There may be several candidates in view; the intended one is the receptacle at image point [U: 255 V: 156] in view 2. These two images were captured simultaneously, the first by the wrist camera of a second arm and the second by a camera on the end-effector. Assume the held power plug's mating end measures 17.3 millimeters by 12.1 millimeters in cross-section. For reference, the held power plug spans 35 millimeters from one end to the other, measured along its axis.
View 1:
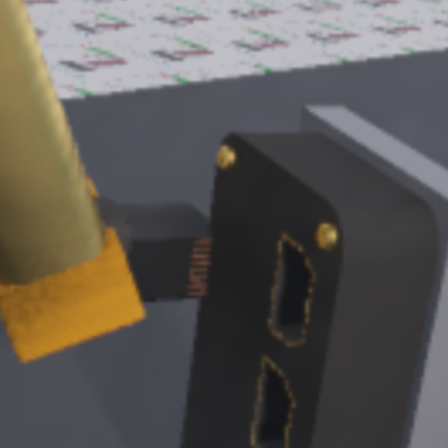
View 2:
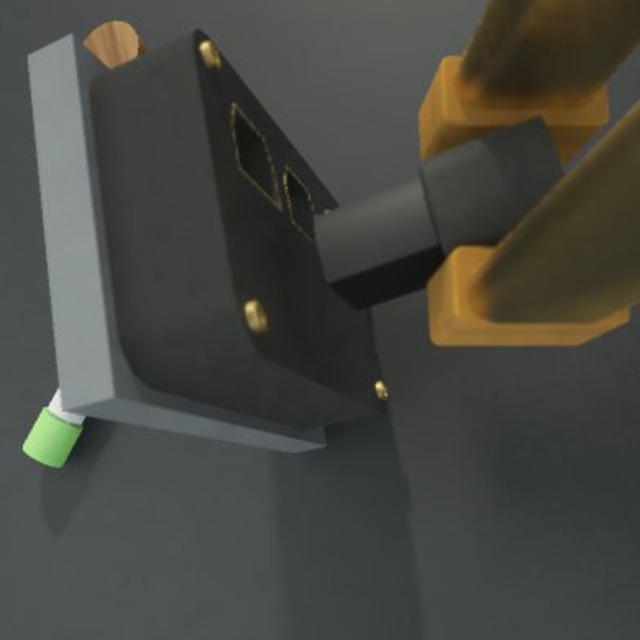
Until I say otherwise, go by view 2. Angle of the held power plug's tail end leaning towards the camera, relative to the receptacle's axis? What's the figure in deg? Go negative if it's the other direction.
-1
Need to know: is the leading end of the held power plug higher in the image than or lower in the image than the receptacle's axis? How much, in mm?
21 mm lower
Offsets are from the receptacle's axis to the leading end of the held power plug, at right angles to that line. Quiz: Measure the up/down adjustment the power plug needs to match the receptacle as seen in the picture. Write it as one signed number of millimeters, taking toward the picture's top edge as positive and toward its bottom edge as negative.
+21 mm
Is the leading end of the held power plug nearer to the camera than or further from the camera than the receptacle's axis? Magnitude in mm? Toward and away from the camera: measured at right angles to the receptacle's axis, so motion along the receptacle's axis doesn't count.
10 mm nearer
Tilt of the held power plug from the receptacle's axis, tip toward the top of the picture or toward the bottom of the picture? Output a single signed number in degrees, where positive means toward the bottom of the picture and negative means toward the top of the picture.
2
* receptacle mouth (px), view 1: [291, 294]
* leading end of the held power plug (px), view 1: [196, 254]
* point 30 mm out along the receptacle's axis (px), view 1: [136, 302]
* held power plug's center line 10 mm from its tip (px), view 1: [149, 257]
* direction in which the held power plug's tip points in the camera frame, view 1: [0.90, -0.08, 0.42]
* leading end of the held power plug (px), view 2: [332, 264]
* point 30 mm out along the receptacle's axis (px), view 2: [427, 91]
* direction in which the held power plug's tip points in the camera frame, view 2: [-0.89, 0.29, 0.34]
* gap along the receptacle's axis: 9 mm
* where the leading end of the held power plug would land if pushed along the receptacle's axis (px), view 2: [280, 280]
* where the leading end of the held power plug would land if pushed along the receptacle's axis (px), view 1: [240, 253]
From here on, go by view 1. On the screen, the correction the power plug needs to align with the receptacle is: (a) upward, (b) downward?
(b) downward
